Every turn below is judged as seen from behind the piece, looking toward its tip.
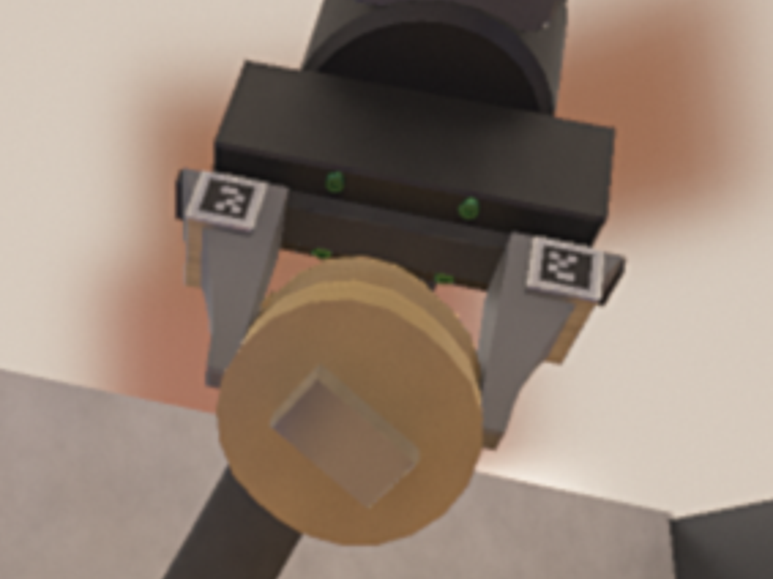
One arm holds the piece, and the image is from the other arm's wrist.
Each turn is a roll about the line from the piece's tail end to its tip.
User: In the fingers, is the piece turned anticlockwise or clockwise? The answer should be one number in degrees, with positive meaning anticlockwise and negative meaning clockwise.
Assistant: +29
